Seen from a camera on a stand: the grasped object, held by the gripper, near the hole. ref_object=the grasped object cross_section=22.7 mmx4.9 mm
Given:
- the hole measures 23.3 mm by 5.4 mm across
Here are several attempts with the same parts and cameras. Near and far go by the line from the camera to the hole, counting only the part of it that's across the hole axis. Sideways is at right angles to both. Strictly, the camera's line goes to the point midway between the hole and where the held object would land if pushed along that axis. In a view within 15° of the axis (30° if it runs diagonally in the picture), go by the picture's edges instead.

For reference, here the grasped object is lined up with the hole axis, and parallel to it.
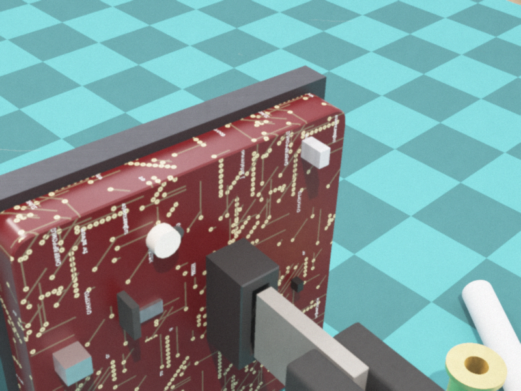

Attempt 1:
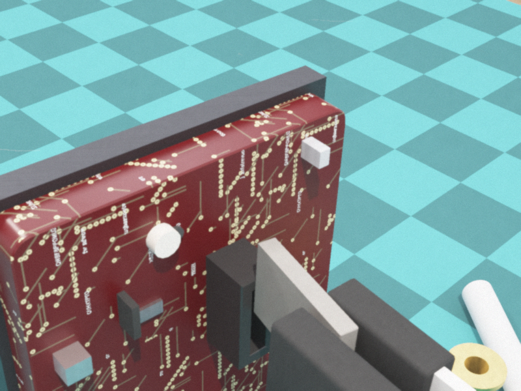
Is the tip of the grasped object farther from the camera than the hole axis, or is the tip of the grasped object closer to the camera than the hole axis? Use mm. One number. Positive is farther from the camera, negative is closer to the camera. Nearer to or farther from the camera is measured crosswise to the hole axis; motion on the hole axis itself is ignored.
-12.9
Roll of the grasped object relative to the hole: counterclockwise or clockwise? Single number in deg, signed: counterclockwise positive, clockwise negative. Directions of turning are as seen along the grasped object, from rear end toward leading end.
-1
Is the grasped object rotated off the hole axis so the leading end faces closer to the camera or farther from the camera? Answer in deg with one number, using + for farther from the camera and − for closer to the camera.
5

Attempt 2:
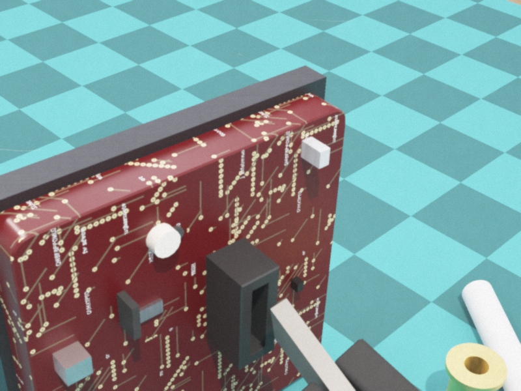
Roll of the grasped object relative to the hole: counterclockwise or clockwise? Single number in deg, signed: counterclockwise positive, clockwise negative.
20
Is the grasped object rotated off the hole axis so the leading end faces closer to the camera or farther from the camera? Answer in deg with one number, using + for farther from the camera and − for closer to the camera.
-14

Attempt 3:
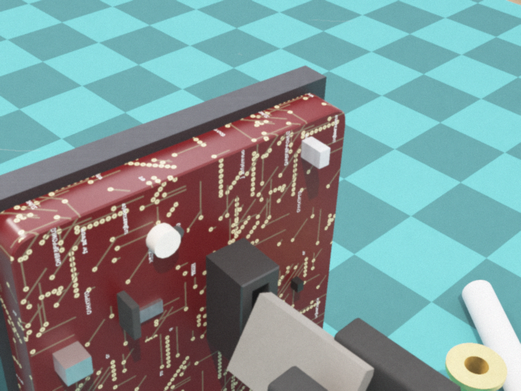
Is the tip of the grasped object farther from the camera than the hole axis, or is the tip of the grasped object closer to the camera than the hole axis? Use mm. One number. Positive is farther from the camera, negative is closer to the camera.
-3.0
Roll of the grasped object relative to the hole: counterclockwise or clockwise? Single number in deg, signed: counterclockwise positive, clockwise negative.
-29
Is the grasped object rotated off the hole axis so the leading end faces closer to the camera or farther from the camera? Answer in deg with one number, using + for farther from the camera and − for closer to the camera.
-3

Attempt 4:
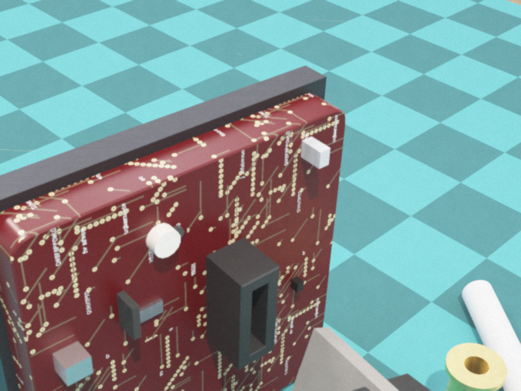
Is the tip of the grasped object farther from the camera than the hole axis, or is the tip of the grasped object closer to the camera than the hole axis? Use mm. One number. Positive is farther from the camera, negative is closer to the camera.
2.1
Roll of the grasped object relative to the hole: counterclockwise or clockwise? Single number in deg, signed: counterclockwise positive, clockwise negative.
-22
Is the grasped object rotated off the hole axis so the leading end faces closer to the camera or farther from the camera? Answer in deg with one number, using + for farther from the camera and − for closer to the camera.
10

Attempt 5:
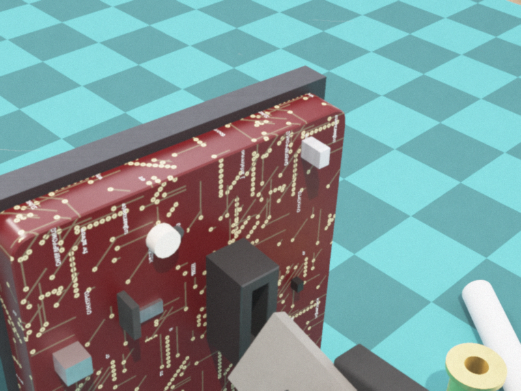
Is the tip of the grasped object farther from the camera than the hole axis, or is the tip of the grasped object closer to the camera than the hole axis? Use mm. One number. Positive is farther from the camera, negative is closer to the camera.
-1.1
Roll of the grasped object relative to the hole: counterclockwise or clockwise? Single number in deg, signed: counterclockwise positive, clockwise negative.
-31
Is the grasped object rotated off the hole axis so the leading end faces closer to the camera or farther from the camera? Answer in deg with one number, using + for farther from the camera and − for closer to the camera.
-9
